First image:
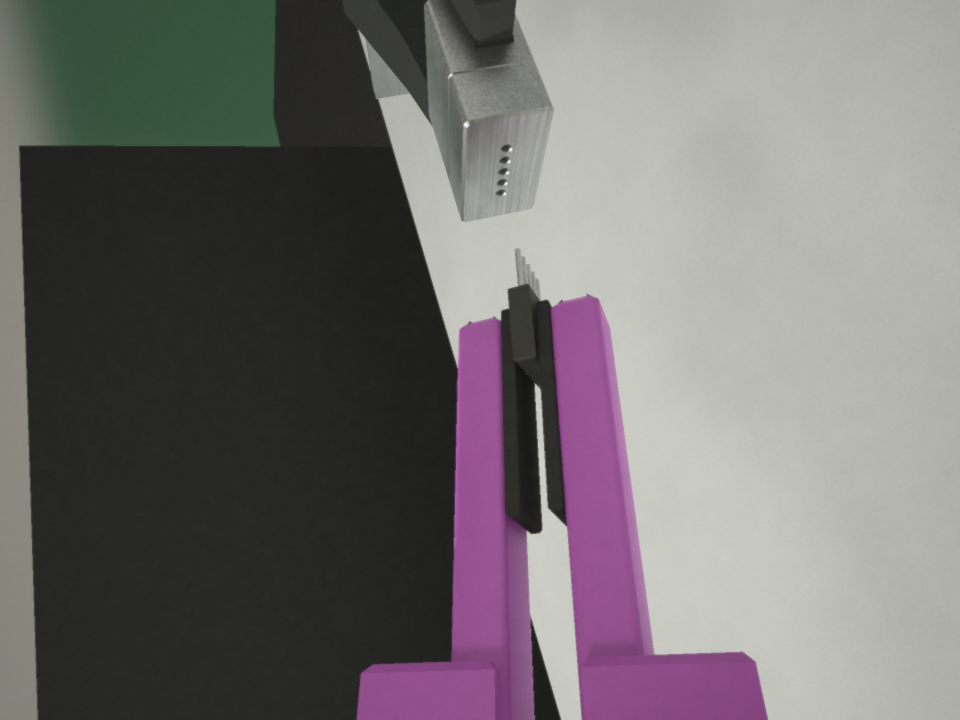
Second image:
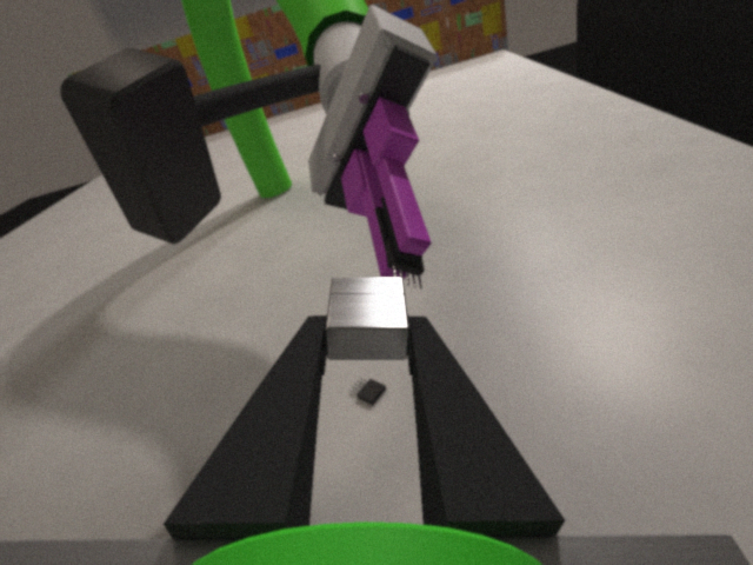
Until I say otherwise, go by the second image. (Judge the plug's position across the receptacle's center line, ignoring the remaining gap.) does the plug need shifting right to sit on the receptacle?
no
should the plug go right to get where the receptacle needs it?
no
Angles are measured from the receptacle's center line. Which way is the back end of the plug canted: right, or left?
It's canted left.
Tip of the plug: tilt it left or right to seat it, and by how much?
Left by 2°
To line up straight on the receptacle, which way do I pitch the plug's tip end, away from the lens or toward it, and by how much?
Toward the lens, 12°
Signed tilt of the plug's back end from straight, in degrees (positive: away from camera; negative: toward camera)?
-12°
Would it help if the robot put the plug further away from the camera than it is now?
No
